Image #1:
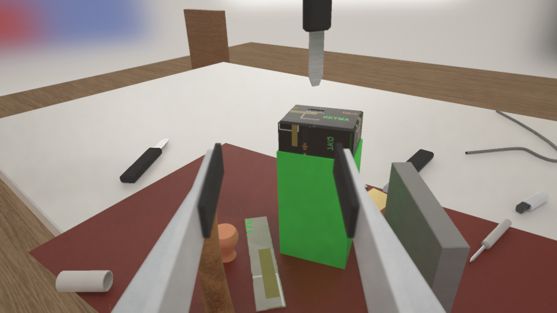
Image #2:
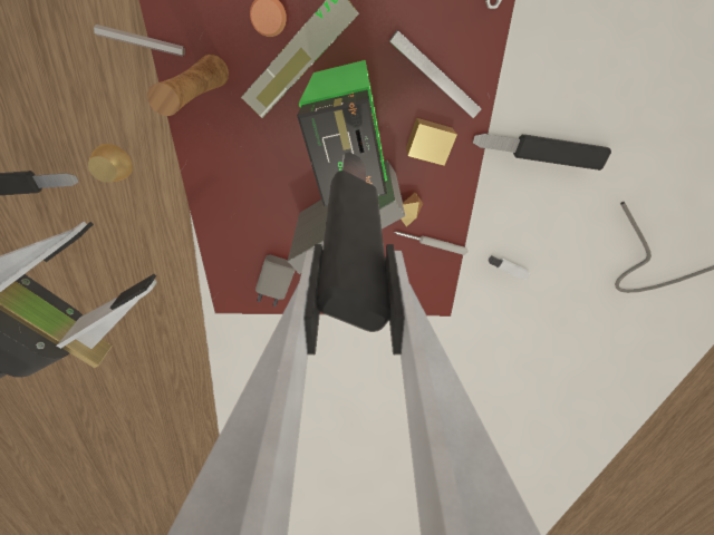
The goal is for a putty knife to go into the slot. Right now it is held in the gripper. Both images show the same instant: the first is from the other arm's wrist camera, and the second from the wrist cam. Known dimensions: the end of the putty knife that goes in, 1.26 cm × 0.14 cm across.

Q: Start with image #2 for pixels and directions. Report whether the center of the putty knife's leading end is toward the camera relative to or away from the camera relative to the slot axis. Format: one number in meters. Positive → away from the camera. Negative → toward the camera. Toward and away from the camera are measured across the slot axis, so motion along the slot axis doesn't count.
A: 0.0006

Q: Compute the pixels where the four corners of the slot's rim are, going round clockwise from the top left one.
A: [355, 130], [359, 129], [364, 152], [360, 153]

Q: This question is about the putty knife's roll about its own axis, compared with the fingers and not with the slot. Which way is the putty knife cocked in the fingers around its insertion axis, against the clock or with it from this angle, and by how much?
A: With the clock, 29°

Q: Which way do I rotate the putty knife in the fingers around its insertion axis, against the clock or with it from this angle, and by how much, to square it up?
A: Against the clock, 29°

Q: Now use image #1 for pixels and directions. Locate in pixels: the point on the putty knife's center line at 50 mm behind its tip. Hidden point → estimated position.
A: [317, 17]

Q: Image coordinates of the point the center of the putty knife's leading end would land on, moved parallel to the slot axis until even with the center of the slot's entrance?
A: [314, 111]

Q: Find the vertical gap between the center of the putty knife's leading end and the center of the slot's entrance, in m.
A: 0.0210 m

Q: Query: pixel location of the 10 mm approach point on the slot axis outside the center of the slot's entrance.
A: [316, 98]

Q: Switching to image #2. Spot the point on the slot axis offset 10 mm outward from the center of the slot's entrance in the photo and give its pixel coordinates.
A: [359, 147]

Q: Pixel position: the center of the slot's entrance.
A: [359, 141]

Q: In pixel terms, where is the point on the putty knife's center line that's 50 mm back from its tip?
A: [354, 194]

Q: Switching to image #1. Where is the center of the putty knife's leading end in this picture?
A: [315, 86]

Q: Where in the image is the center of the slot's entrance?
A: [316, 109]

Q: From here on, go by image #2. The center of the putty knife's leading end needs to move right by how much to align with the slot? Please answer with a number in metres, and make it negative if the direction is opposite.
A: 0.0032

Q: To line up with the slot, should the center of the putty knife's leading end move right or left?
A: right

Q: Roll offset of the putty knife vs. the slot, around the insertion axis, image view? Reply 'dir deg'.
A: ccw 49

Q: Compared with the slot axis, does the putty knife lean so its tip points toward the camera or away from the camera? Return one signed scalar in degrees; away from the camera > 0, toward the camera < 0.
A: 0

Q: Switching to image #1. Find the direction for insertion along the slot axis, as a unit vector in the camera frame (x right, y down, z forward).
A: [0.03, 0.88, 0.47]

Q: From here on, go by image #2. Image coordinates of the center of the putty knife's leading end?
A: [354, 155]

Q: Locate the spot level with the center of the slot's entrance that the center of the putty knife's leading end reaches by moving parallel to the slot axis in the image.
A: [354, 142]
